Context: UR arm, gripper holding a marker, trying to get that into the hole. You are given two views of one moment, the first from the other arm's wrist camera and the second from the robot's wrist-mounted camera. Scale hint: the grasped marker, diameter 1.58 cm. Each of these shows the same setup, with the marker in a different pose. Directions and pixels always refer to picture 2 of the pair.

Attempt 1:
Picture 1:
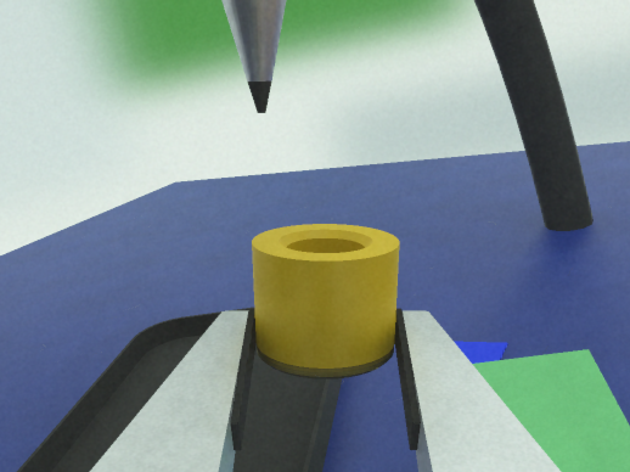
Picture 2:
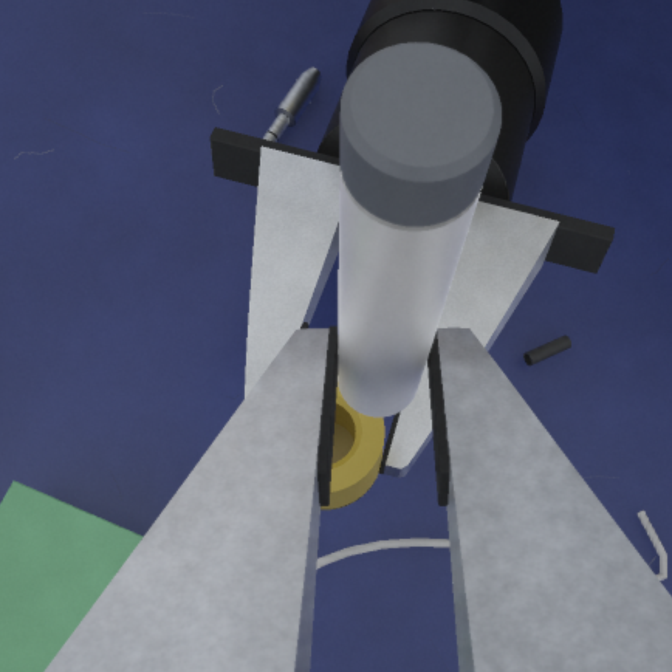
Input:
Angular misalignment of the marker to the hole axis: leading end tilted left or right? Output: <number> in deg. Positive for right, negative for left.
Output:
-1.6

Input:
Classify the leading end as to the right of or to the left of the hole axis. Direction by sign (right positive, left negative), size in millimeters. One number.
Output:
12.4

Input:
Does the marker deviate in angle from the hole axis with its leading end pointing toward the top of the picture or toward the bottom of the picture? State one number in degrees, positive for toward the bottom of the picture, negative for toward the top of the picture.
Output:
-0.6

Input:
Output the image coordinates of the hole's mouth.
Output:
(321, 430)

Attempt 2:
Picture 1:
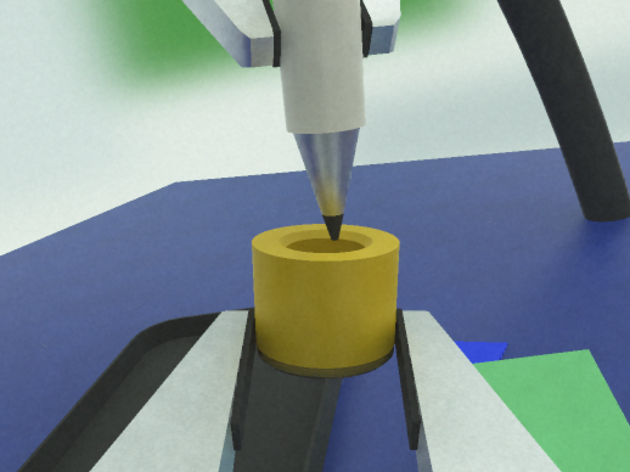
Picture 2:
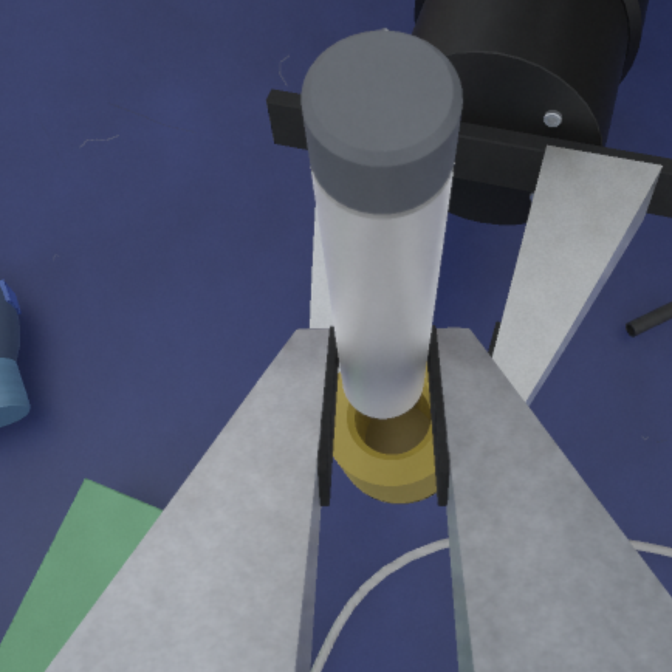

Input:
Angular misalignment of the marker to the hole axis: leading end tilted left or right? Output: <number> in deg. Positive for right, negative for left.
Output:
-5.7

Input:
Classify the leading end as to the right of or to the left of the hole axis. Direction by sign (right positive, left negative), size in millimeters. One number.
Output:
-1.7

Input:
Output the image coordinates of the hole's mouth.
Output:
(392, 415)

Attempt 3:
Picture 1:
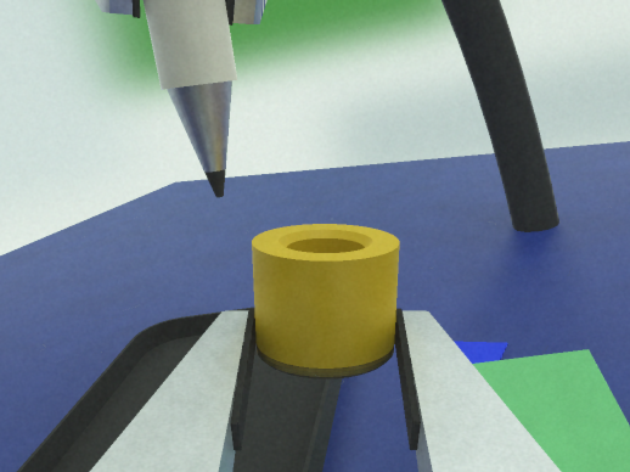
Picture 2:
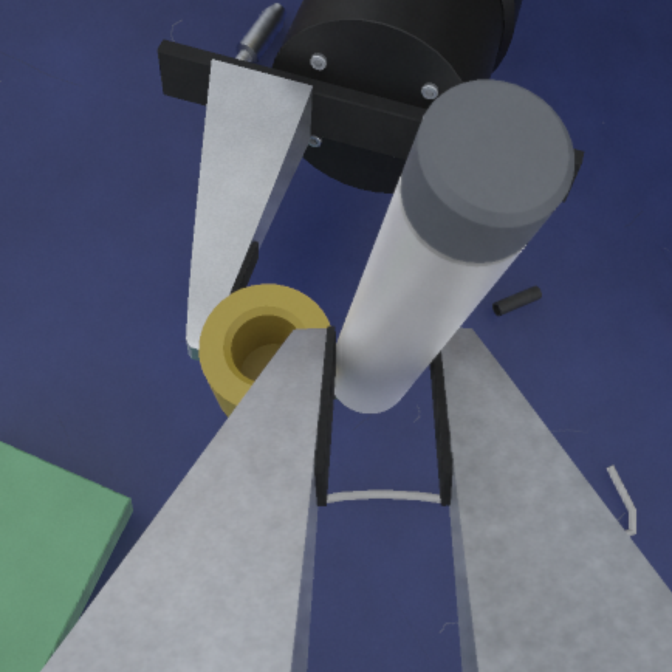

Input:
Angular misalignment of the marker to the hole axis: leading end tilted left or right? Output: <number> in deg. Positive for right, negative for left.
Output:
-6.0

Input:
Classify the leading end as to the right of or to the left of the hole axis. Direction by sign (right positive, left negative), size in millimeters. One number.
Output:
18.1

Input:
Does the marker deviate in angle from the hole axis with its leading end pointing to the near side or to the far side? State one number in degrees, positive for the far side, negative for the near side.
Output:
3.8

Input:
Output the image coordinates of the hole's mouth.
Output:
(266, 346)

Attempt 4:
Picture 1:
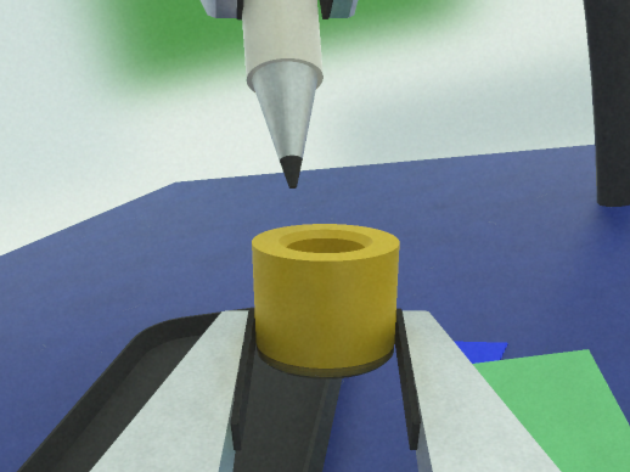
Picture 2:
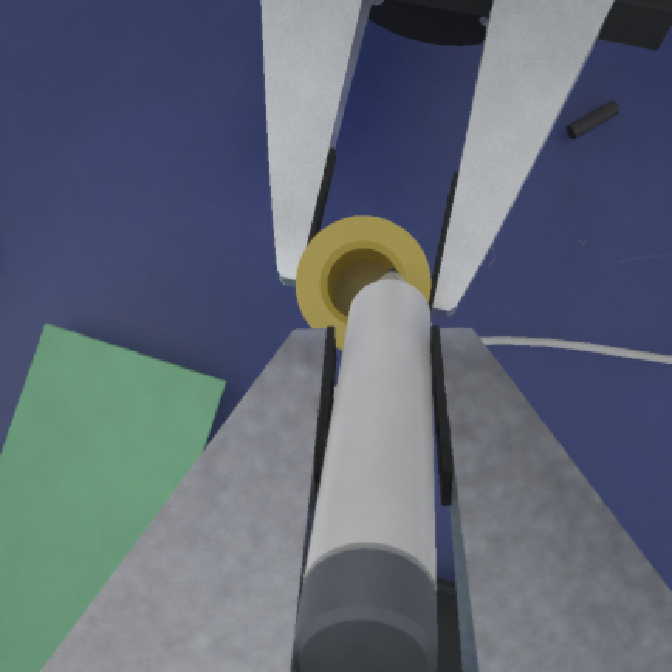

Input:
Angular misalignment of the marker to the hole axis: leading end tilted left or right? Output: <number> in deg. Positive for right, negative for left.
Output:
1.4

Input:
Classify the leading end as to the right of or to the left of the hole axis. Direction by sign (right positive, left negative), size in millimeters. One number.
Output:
7.0

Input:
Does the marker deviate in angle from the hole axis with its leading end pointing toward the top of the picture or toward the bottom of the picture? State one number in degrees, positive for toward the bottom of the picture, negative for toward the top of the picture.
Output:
-30.9

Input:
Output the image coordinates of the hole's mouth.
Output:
(363, 283)
